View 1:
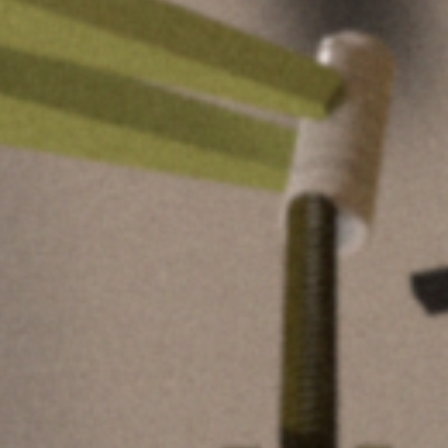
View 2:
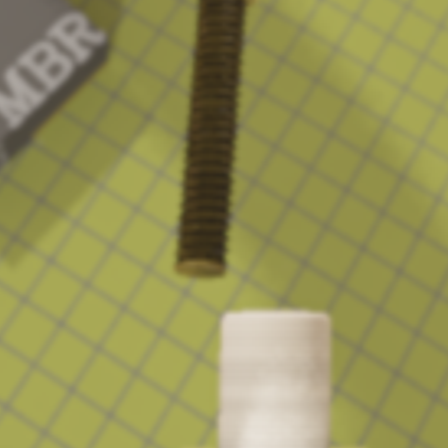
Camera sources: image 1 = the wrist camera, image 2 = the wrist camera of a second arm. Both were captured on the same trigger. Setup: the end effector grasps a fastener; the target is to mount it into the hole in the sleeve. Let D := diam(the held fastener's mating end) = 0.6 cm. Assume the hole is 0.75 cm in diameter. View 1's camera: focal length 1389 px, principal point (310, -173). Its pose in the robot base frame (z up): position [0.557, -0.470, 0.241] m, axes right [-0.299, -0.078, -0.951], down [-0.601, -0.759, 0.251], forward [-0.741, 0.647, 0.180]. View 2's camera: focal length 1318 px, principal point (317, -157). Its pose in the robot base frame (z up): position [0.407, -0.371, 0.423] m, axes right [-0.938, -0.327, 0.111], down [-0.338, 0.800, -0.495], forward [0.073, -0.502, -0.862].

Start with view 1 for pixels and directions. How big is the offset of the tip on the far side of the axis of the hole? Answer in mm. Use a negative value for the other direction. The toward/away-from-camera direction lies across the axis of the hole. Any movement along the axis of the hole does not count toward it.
-7.8
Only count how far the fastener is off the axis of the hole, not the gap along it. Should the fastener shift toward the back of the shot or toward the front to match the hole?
Toward the back
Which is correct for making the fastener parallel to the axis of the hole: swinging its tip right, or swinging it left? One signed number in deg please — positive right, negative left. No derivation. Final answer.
+8.1
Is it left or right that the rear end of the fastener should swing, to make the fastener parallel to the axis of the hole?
Left
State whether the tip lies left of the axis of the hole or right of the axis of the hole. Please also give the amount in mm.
Left, 2.0 mm
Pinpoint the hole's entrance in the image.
(325, 228)
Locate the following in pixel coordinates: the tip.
(311, 207)
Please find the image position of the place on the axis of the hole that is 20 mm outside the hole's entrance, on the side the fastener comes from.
(298, 371)
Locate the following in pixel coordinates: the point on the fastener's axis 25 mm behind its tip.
(309, 403)
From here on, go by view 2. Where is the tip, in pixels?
(200, 273)
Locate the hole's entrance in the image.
(276, 315)
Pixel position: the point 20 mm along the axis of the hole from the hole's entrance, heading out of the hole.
(278, 120)
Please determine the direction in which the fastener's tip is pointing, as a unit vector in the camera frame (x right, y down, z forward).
[-0.04, 0.86, -0.50]
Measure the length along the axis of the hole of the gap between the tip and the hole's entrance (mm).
4.1 mm
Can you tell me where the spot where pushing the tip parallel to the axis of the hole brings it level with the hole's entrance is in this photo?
(198, 315)
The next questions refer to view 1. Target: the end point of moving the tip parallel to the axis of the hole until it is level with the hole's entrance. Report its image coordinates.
(317, 180)
